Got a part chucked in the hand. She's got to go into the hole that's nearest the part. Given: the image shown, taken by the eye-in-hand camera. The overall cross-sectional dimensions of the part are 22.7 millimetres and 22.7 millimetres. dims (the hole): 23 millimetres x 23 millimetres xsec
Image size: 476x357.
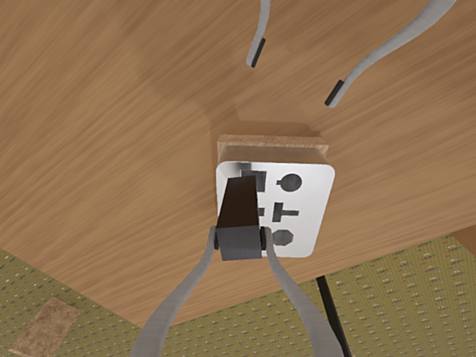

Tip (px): [243, 189]
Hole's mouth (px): [253, 181]
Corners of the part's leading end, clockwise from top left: [227, 177], [255, 175], [258, 199], [231, 202]
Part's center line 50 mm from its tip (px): [240, 224]
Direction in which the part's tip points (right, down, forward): [0.03, -0.43, 0.90]
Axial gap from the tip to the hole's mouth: 20 mm
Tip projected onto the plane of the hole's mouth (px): [243, 177]
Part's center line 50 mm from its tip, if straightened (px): [241, 232]

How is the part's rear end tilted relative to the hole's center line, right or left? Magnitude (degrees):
0°

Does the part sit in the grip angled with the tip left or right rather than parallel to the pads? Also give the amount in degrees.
Right, 1°

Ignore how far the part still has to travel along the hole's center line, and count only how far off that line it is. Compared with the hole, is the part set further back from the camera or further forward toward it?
Further forward

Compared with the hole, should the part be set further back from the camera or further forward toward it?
Further back

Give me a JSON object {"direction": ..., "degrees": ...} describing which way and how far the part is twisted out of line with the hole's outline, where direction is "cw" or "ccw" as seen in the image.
{"direction": "ccw", "degrees": 8}

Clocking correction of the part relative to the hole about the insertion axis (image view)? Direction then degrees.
CW 8 deg

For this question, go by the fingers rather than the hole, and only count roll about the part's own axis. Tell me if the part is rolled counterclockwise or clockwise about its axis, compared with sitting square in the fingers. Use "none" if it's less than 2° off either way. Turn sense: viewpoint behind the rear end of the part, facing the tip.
Counterclockwise

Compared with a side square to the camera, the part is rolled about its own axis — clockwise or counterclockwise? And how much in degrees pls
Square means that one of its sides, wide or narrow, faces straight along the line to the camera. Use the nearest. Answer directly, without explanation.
Counterclockwise, 10°

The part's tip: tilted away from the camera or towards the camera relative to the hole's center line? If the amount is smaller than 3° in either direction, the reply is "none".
Away

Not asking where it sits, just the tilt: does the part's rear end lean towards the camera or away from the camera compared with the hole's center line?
Towards
